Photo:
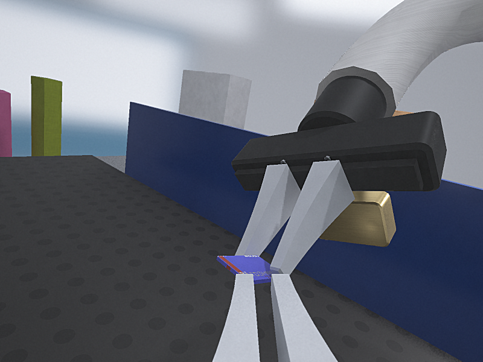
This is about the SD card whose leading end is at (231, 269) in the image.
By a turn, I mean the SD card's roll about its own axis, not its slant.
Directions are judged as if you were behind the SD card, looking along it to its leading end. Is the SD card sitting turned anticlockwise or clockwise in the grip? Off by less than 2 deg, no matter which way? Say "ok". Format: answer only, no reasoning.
Anticlockwise

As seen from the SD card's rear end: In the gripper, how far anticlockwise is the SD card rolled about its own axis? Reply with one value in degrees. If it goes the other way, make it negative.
19
